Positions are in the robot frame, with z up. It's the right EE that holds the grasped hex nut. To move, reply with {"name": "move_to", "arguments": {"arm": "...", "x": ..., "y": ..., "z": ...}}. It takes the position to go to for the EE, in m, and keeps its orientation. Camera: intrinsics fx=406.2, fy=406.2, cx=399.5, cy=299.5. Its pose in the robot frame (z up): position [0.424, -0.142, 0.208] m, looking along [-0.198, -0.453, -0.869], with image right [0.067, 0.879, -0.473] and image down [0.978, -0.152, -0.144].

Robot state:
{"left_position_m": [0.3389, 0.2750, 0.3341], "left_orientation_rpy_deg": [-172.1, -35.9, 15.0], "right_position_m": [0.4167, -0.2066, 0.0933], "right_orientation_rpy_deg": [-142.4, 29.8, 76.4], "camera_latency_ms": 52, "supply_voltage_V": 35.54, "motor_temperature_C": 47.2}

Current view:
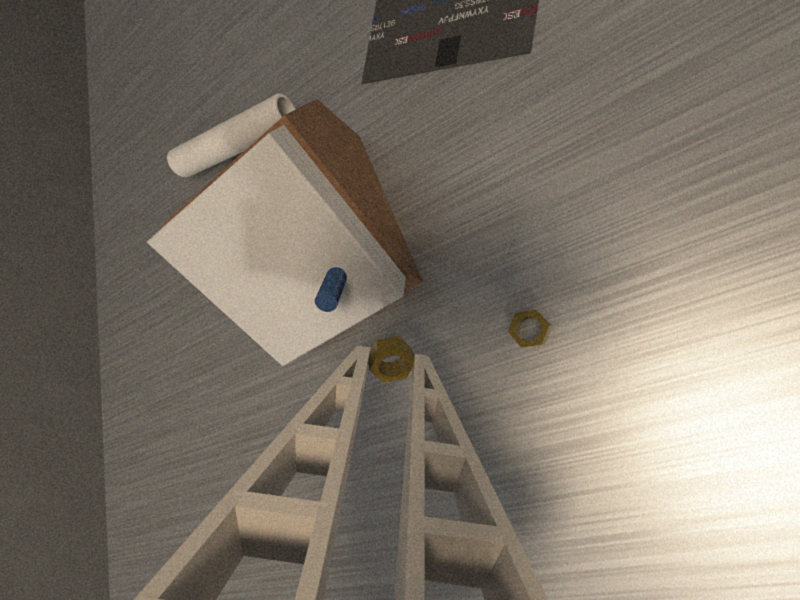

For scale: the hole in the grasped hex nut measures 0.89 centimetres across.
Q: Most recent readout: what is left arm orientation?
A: [-172.1, -35.9, 15.0]
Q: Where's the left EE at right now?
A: [0.3389, 0.2750, 0.3341]
